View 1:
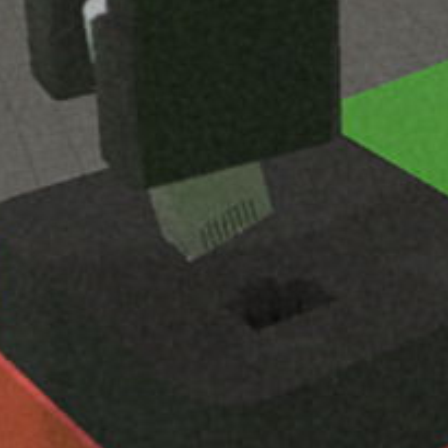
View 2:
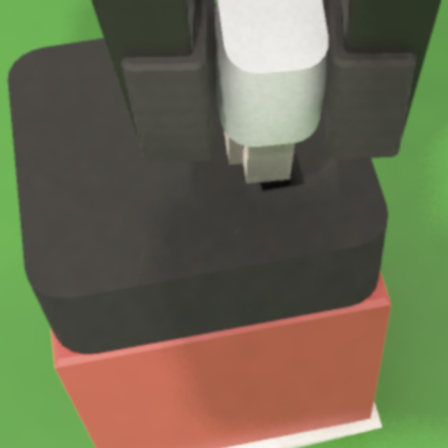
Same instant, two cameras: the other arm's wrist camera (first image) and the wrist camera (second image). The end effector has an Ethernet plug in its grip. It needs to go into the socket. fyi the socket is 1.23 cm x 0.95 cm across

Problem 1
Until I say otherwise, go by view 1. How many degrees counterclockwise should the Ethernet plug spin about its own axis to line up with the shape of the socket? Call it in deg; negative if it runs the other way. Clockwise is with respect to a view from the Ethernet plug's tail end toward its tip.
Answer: 4

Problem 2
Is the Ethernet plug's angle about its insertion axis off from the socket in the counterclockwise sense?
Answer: No.

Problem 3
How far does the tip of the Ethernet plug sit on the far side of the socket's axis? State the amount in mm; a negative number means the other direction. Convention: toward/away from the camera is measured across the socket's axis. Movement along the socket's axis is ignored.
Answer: -1.3

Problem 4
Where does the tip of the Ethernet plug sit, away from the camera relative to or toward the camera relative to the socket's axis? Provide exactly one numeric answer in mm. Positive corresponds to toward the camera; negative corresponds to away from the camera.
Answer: 1.3

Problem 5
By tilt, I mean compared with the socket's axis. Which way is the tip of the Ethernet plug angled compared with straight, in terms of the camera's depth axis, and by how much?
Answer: Away from the camera, 10°

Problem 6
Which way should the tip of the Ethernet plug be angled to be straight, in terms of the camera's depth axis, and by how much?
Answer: Toward the camera, 10°

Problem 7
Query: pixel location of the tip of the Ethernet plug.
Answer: (217, 225)

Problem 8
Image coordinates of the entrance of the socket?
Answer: (279, 302)

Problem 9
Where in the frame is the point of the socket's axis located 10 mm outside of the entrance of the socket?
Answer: (280, 230)

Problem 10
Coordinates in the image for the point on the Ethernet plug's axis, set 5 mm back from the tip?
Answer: (208, 192)

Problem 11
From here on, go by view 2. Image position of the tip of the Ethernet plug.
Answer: (262, 146)

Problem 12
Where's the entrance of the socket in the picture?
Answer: (276, 159)

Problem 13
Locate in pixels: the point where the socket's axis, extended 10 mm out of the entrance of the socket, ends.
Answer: (274, 116)

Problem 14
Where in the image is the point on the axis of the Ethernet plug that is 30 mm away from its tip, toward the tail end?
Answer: (271, 31)

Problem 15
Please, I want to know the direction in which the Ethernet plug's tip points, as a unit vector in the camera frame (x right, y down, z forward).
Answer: [-0.07, 0.21, 0.97]

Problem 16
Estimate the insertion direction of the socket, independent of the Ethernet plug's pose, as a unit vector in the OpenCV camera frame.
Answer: [0.00, 0.47, 0.88]

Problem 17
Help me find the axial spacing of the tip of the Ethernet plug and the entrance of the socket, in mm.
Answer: 11.3 mm

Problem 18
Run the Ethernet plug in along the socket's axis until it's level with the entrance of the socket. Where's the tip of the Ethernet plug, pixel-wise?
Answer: (265, 194)

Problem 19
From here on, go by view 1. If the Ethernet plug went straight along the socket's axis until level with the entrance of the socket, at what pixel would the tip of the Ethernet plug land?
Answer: (218, 308)

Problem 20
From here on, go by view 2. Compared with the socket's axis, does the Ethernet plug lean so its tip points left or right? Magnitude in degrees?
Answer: Left, 4°

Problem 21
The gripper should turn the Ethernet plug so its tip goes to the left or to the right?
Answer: So the tip goes to the right.
